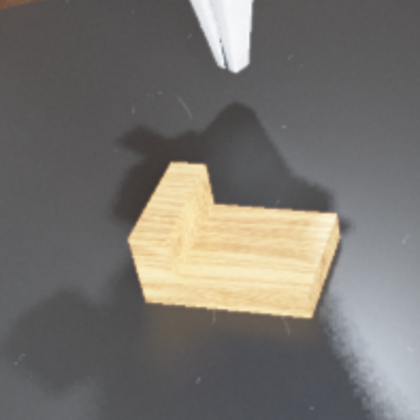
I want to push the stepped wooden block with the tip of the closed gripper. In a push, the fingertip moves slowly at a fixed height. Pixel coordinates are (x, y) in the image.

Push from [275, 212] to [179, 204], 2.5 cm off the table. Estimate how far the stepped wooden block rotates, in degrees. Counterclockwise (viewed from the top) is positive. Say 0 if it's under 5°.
18
